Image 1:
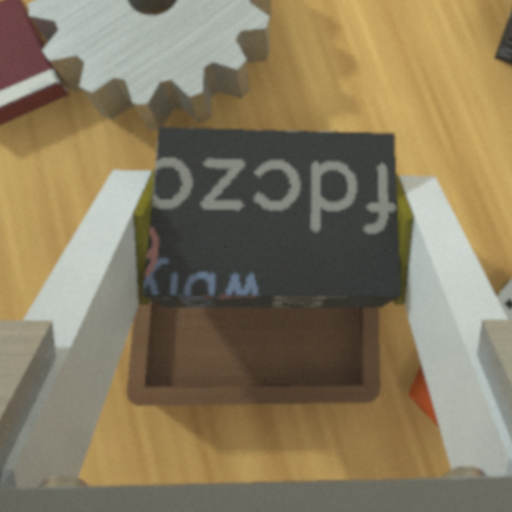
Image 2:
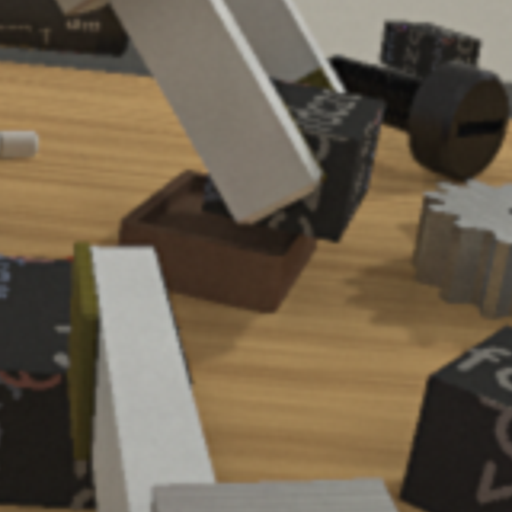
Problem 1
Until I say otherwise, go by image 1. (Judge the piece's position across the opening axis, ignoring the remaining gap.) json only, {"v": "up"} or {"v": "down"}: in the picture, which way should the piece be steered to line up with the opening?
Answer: {"v": "down"}

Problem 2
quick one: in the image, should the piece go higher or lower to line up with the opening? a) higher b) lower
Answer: b

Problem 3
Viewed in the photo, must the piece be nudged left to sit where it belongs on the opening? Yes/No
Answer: Yes

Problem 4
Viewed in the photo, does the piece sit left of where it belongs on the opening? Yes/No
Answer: No

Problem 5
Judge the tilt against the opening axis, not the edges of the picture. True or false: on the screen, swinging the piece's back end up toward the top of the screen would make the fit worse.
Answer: True

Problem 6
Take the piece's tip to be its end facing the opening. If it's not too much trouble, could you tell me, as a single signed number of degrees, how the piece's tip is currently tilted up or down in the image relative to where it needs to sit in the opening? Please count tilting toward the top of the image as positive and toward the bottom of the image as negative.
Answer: -2°

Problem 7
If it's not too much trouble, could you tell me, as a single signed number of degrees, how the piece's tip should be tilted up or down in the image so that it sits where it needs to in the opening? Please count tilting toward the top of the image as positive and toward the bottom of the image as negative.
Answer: +2°
